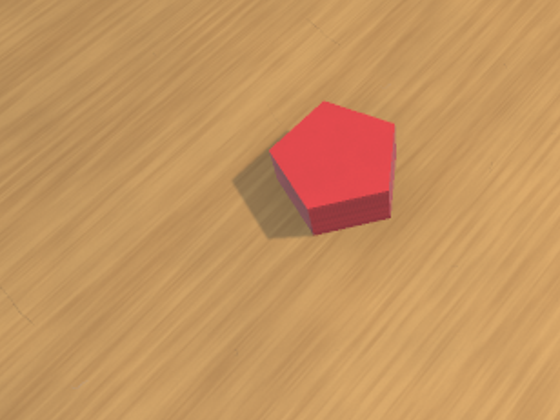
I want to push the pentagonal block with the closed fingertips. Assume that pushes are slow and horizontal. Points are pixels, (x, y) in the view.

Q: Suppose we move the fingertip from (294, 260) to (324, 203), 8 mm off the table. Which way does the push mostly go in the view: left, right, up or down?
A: up

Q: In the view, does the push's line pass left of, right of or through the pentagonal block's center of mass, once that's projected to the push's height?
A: Through it

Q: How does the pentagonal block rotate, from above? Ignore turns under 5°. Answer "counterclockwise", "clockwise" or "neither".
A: neither
